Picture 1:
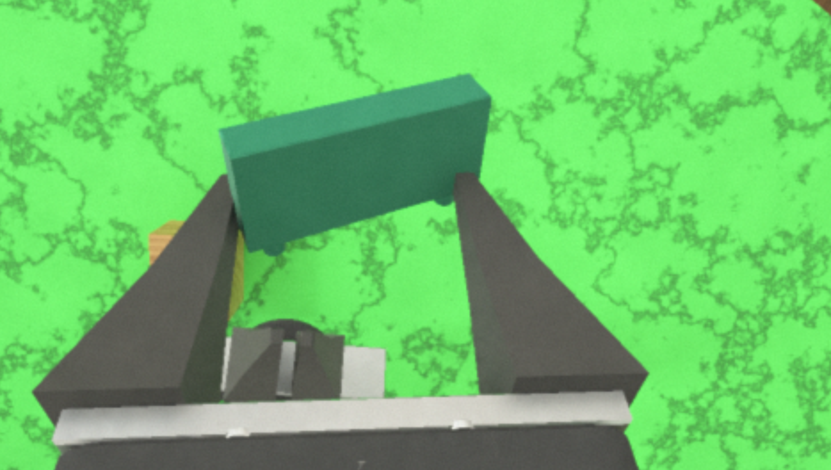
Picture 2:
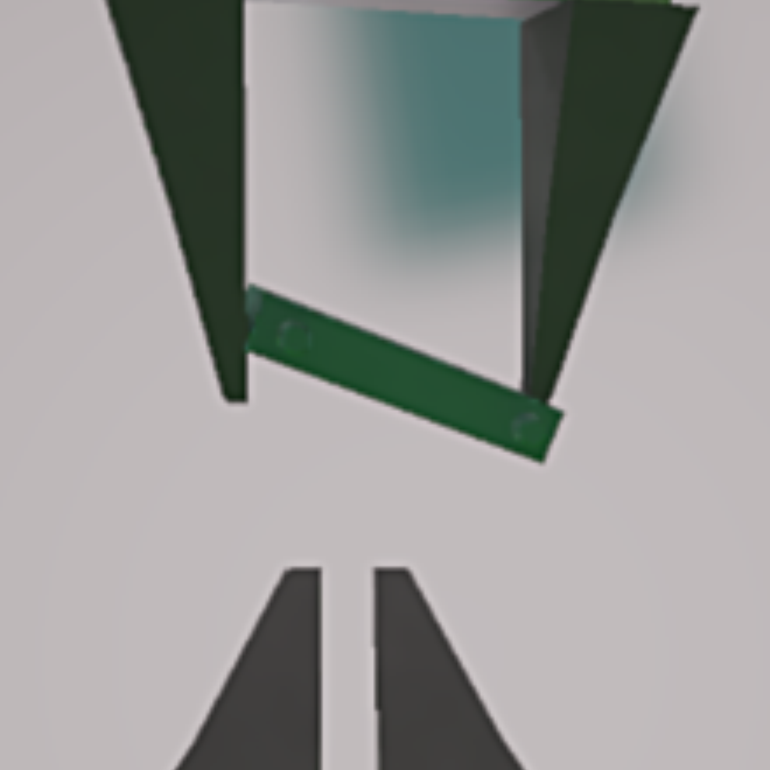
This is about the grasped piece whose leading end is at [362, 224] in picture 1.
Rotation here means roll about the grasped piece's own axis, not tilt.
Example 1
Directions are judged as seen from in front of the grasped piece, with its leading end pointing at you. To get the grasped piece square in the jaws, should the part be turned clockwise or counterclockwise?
counterclockwise
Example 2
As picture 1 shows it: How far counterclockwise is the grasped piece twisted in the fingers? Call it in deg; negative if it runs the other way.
21
